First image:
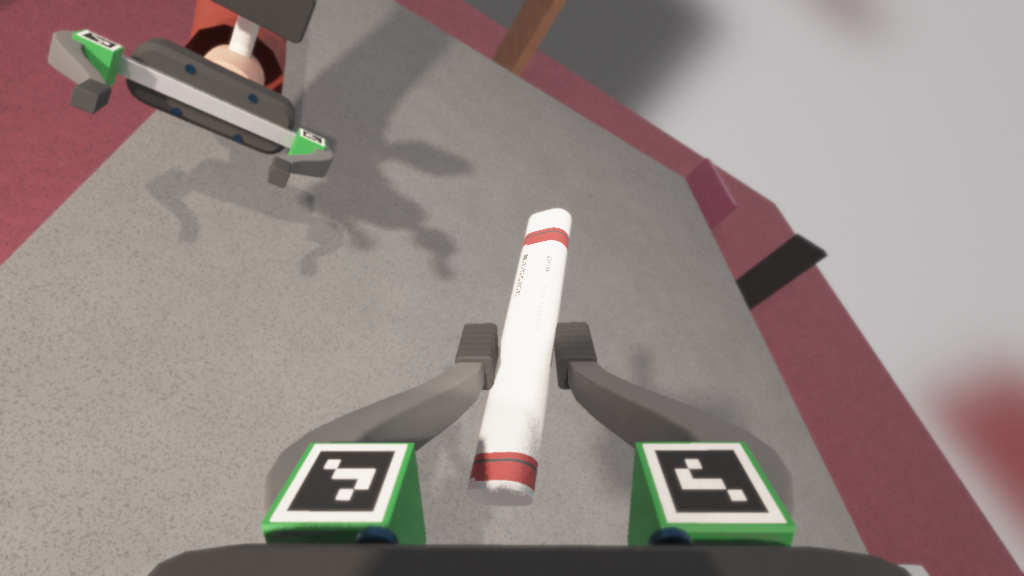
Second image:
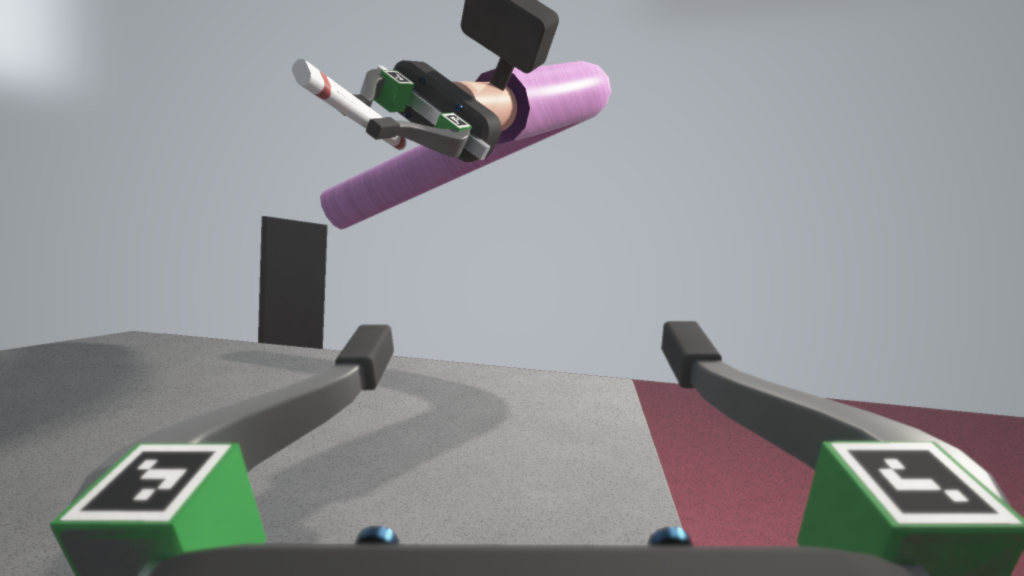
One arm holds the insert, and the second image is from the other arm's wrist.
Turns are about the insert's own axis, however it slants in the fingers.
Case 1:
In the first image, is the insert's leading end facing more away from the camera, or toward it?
away

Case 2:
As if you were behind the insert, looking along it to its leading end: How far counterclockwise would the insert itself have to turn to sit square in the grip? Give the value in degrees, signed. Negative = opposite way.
-22.7

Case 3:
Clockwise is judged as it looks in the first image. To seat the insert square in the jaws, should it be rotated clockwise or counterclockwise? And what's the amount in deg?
22.7° clockwise
